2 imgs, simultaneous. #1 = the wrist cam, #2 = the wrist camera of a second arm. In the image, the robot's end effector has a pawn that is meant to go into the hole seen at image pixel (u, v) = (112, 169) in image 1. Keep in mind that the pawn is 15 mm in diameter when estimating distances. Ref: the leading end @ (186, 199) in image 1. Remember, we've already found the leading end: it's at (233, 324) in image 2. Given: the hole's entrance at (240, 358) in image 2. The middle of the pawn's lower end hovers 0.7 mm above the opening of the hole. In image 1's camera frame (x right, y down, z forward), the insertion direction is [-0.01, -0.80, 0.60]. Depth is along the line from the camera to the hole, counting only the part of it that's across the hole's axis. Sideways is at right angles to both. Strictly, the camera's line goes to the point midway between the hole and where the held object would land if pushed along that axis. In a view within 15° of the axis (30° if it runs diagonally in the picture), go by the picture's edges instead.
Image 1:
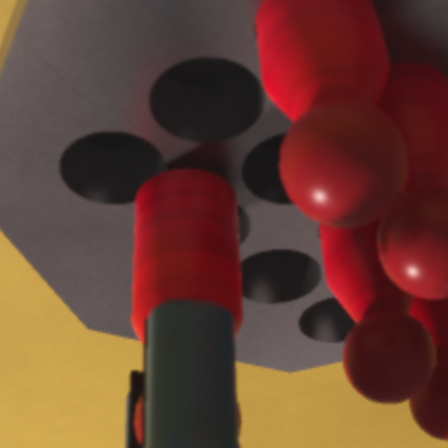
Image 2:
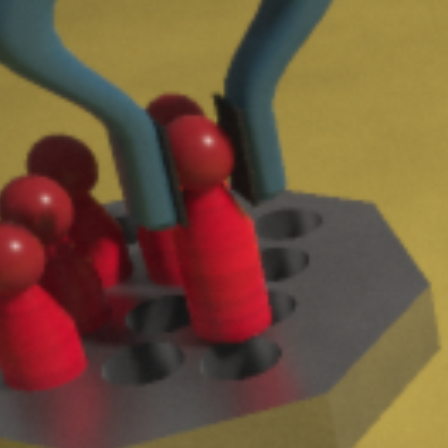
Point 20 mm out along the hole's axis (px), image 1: (106, 282)
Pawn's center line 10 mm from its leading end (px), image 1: (186, 254)
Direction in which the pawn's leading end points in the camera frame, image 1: [0.00, -0.83, 0.56]
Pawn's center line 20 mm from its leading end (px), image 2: (213, 232)
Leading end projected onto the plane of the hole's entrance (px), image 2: (233, 327)
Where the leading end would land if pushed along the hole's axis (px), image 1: (186, 196)
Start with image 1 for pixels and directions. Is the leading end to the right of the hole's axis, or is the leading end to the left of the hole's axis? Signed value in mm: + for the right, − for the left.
10.8
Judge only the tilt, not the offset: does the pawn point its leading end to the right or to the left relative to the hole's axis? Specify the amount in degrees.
0°
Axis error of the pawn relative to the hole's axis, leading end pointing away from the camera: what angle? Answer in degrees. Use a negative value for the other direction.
-2
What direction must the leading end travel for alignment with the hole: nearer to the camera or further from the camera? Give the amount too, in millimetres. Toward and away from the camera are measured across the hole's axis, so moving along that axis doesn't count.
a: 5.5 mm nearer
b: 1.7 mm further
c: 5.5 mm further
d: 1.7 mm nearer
a
